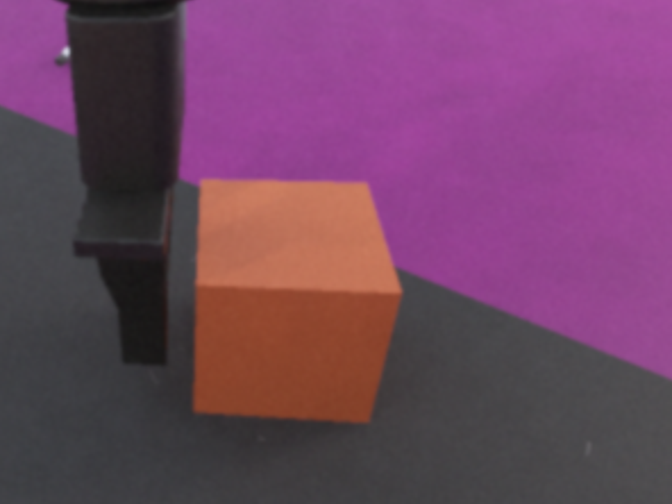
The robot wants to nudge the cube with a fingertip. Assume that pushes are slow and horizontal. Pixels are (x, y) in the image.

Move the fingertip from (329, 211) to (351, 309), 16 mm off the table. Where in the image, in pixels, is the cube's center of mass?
(281, 296)

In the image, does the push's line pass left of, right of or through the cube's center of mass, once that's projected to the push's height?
Right of it

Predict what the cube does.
It slides, and turns clockwise by about 35° (seen from above).
